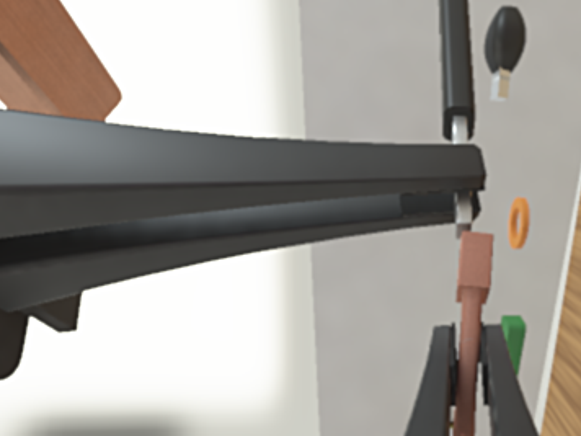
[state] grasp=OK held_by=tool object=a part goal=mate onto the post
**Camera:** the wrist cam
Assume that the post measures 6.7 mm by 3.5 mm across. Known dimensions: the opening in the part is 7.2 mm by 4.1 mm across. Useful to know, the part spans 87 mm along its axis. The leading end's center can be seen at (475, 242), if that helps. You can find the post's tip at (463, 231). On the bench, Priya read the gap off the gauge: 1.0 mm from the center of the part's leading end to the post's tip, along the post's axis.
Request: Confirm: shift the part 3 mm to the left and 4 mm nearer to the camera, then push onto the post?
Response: Not yet. Tilt the part's rear end 6 degrees to the right and 5 degrees nearer to the camera, pivoting on its leading end. Then make that move, and push it straight on.
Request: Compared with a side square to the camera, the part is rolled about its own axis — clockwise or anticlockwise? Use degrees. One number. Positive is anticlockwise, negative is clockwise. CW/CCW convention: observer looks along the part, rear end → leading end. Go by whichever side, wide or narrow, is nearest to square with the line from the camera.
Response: -3
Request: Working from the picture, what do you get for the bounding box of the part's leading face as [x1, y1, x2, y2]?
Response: [459, 230, 493, 254]
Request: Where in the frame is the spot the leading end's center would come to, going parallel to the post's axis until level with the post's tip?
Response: (475, 239)
